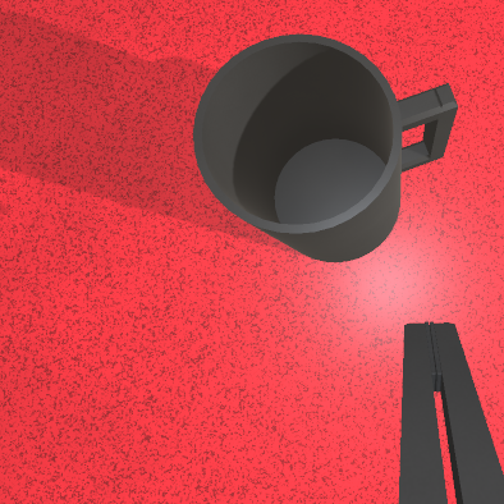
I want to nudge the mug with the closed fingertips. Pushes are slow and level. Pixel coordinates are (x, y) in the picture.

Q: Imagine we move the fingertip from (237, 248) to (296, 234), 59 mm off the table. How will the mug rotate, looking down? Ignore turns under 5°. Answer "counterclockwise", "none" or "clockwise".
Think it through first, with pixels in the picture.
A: In the picture, it goes mostly right.
The center of mass is at (334, 173). Projected to the push's height, it's at (326, 156).
The push's line passes below the center of mass.
Pushing right, below the center of mass, turns it counterclockwise.
Answer: counterclockwise
